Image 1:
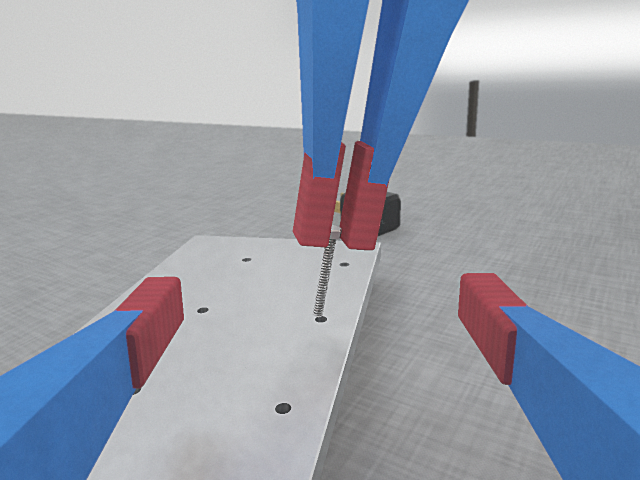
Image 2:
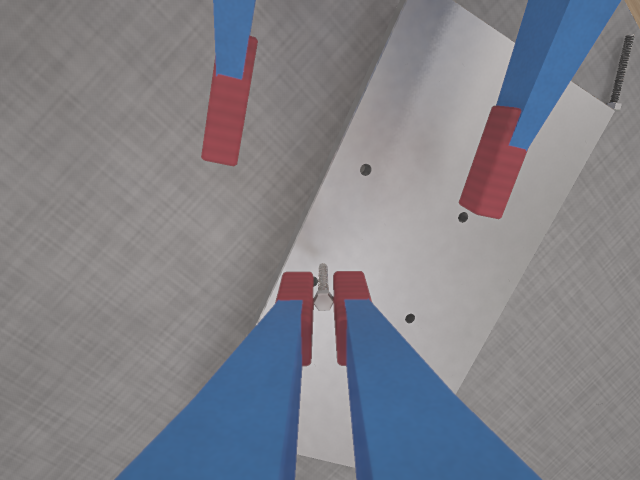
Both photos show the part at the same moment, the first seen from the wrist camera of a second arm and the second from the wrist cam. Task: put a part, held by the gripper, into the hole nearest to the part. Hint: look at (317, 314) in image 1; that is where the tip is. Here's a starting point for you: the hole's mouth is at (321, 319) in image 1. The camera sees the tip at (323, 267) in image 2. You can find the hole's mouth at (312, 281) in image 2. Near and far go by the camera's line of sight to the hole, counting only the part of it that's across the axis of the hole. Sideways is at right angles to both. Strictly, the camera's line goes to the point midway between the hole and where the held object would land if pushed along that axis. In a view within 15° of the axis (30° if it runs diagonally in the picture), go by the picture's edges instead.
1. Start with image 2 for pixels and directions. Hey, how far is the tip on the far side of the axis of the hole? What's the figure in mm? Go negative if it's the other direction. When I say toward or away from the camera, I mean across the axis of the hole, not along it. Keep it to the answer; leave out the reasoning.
-4.8
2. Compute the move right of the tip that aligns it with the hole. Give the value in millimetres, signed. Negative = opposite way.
-5.3
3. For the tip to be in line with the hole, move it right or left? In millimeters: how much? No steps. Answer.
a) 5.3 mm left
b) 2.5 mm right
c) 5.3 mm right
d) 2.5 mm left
a
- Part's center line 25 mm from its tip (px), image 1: (332, 232)
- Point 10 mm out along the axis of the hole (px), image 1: (319, 289)
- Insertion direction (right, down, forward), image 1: [0.05, 0.93, 0.37]
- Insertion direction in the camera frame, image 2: [-0.21, -0.26, 0.94]
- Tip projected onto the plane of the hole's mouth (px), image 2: (319, 261)
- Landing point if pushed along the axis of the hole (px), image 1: (318, 332)
